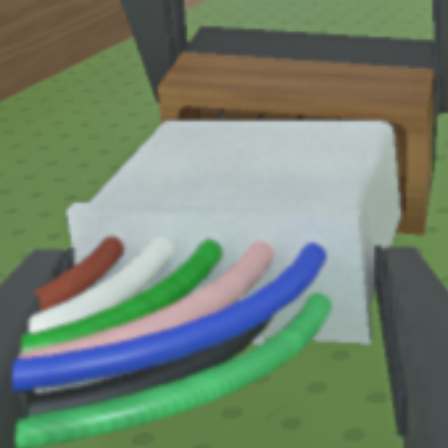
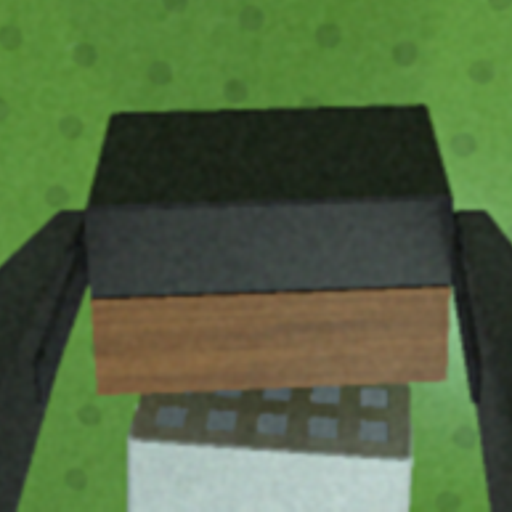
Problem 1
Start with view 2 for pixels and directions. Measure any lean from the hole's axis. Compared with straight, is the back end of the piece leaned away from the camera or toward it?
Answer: Toward the camera
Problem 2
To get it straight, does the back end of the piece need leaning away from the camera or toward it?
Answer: Away from the camera
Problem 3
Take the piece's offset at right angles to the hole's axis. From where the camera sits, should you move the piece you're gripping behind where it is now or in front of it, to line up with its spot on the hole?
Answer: Behind
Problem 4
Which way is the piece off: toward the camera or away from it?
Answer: Toward the camera, 3.5 mm.
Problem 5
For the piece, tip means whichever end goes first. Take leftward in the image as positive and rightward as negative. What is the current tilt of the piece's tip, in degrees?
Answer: -3°
